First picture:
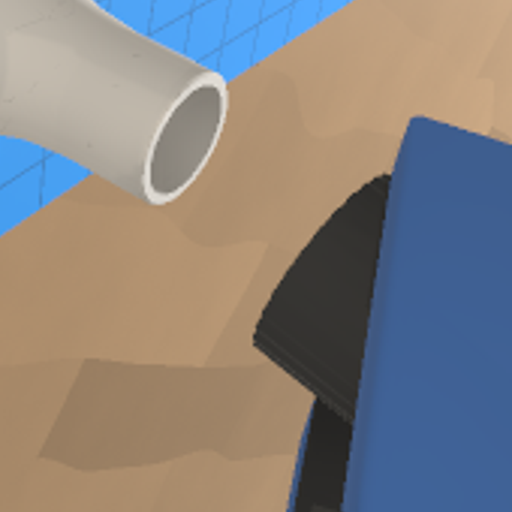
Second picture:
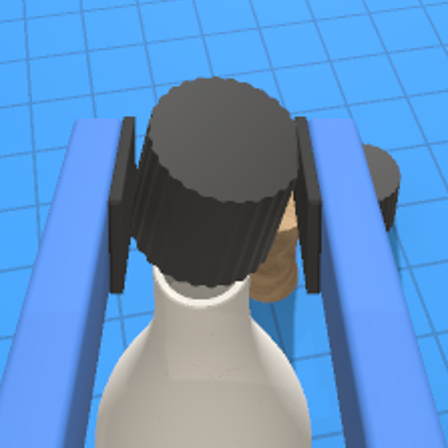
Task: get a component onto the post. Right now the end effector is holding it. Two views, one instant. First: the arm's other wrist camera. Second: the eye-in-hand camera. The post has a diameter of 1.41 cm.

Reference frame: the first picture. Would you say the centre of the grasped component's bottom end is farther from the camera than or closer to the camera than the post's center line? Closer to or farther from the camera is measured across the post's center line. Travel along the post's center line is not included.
Closer

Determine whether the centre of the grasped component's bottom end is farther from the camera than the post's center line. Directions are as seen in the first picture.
No

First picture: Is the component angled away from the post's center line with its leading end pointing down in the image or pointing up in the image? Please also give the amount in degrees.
Up, 10°

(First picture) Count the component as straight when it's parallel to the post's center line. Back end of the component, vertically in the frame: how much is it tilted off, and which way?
10°, down

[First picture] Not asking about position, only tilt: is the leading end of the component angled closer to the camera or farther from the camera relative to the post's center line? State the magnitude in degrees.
Closer, 6°

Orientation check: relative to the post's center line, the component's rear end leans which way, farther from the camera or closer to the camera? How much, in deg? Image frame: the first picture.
Farther, 6°
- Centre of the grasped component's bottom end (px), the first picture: (323, 261)
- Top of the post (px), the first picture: (186, 140)
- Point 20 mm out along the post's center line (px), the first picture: (364, 234)
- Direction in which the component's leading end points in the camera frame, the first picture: [-0.80, -0.59, 0.14]
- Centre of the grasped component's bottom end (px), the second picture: (201, 220)
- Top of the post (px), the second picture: (201, 263)
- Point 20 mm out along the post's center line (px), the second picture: (200, 171)
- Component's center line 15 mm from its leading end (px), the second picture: (224, 142)
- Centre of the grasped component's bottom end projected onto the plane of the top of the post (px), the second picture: (202, 311)
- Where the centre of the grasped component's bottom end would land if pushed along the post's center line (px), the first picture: (141, 162)
